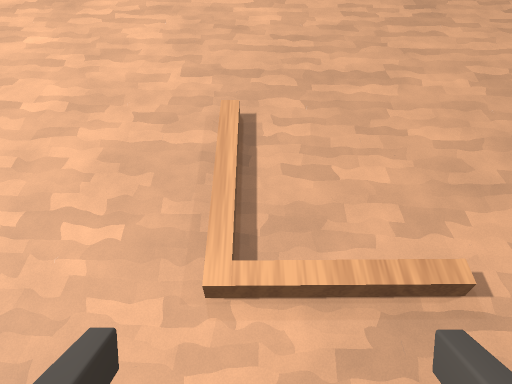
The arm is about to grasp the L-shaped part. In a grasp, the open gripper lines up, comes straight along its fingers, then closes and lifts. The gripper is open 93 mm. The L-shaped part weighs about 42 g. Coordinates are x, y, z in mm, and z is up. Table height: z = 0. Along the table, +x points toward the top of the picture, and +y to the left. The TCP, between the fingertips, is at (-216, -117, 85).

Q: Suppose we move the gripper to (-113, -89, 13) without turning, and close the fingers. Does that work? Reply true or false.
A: true

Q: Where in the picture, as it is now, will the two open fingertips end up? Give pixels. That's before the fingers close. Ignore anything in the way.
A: (147, 218) and (296, 218)

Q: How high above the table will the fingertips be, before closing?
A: 13 mm

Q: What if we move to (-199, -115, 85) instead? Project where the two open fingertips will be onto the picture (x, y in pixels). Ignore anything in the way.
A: (124, 296) and (411, 298)

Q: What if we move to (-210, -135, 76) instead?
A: (187, 340) and (476, 342)
